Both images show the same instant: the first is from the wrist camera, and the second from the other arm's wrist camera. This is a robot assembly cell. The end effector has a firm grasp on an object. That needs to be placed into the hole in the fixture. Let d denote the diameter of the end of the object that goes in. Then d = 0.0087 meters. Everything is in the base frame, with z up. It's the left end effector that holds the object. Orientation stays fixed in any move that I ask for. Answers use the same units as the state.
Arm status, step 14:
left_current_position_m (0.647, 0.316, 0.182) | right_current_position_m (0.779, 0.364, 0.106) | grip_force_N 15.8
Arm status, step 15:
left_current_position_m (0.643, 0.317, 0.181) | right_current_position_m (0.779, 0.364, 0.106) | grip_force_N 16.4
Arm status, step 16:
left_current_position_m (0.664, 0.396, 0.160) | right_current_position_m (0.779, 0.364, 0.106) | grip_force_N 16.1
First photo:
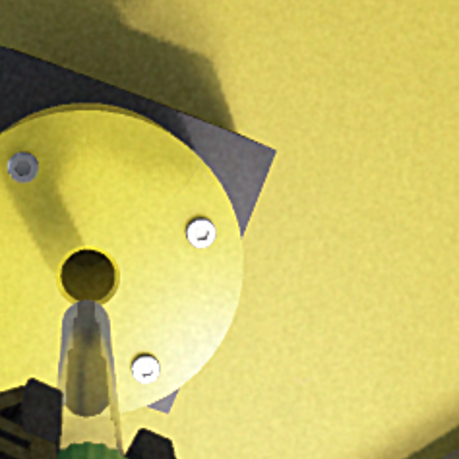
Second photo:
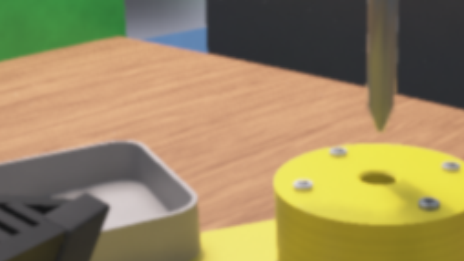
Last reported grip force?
16.1 N

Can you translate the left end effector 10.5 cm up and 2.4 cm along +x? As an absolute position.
(0.688, 0.396, 0.265)
